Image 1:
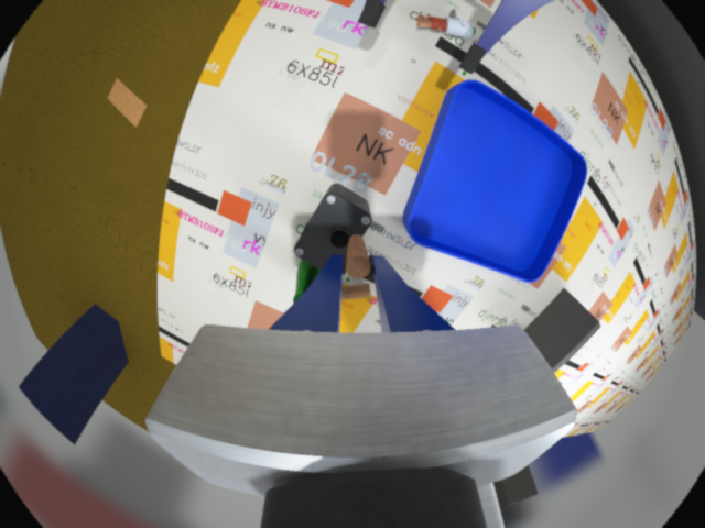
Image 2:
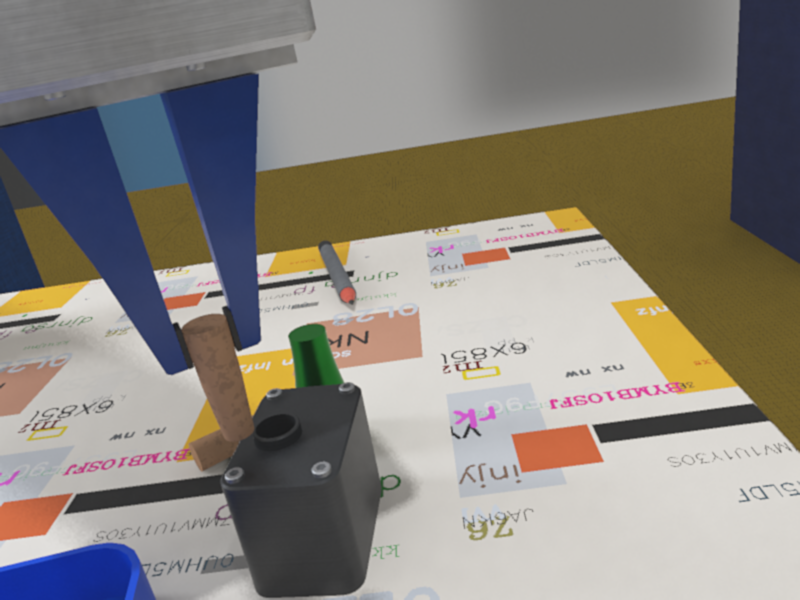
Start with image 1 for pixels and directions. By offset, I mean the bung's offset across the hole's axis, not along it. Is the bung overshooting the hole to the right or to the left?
right
